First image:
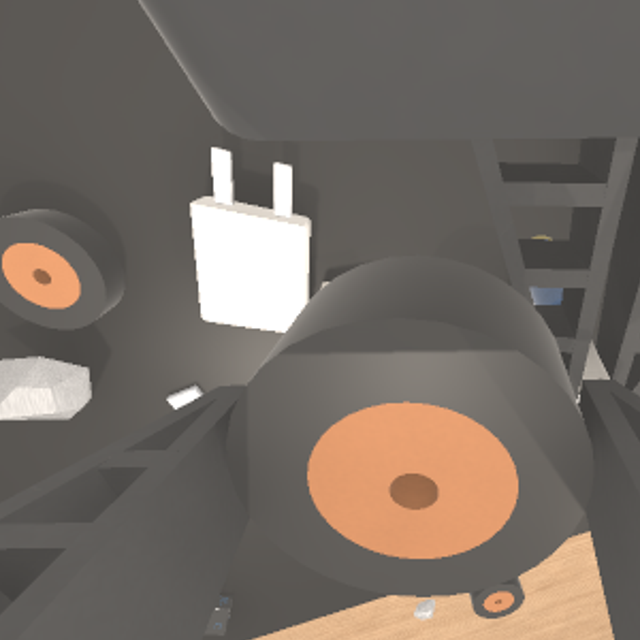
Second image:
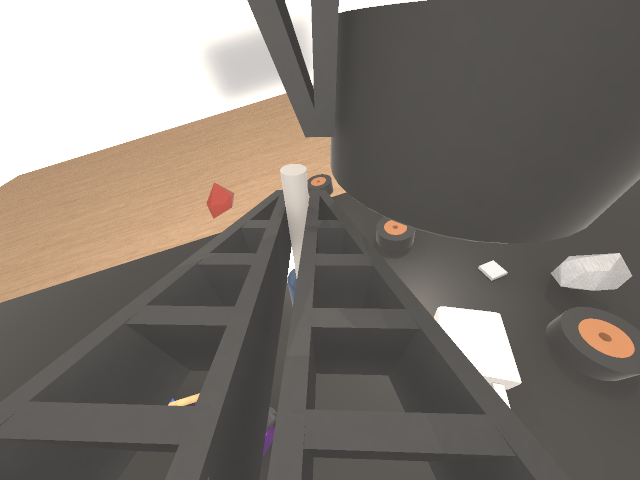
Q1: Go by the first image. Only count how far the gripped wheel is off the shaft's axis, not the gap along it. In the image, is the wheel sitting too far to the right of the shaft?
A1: No

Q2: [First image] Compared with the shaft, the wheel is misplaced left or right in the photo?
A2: Left

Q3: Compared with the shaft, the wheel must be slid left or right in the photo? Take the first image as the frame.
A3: Right

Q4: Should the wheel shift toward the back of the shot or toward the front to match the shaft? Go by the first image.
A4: Toward the back

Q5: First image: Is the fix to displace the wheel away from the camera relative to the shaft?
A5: Yes

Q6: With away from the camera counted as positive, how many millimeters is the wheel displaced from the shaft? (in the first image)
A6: -9.1 mm
